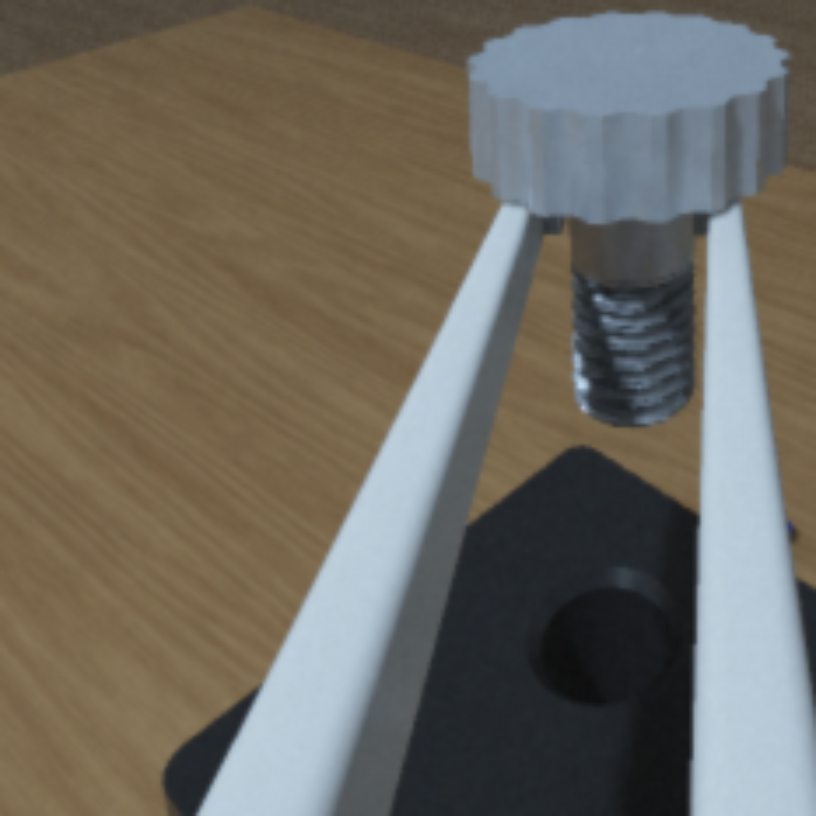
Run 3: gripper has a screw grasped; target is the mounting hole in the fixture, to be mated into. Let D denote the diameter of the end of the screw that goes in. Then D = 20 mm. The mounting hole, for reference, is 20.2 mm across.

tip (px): [634, 390]
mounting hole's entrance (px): [605, 631]
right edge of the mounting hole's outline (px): [670, 624]
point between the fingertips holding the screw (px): [634, 160]
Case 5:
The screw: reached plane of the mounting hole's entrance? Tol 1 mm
no
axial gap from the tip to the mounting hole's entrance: 31.4 mm
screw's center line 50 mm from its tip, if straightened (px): [624, 103]
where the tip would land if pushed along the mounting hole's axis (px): [639, 550]
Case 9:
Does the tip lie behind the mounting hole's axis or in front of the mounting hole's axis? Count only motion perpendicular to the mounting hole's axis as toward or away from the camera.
behind
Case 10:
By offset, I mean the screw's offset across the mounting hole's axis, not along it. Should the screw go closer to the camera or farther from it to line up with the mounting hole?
Closer
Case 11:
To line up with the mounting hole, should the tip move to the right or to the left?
left
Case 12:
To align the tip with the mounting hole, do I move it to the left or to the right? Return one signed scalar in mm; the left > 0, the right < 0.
6.1
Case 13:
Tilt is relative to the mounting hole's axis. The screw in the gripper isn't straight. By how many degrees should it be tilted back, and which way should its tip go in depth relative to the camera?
2°, tip away from the camera
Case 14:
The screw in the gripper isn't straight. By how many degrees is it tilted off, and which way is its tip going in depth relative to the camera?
2°, tip toward the camera
